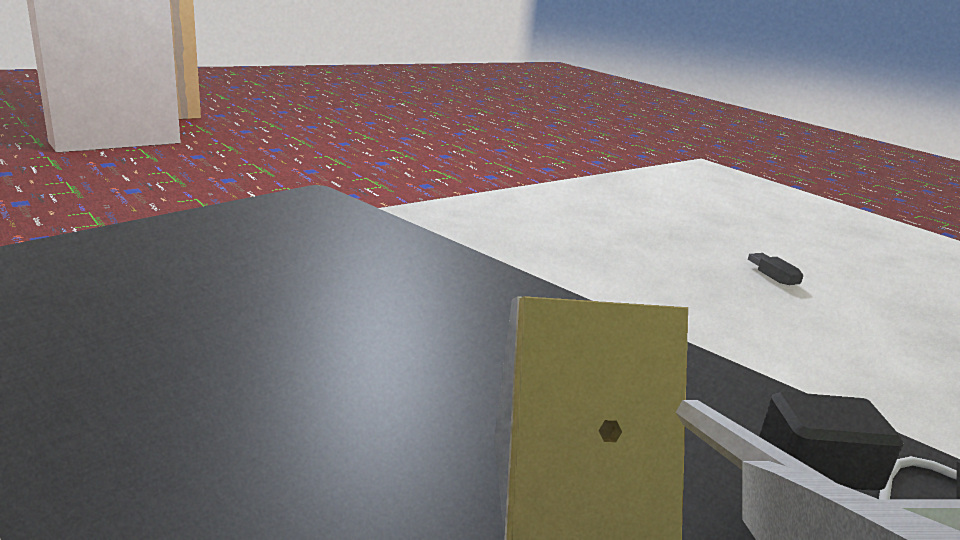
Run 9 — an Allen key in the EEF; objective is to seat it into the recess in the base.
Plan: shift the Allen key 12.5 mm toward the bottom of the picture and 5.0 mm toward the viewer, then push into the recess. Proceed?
Not yet. Tilt the Allen key's tail end 7 degrees toward the top of the picture and 3 degrees away from the viewer, pivoting on its tip. Roll it 4 degrees clockwise, as seen from its tail end. Then make that move, and guide it straight in.

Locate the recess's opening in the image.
(610, 431)

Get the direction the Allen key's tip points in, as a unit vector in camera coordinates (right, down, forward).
[0.00, 0.00, 1.00]

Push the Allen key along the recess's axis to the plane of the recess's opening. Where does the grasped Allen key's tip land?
(637, 398)
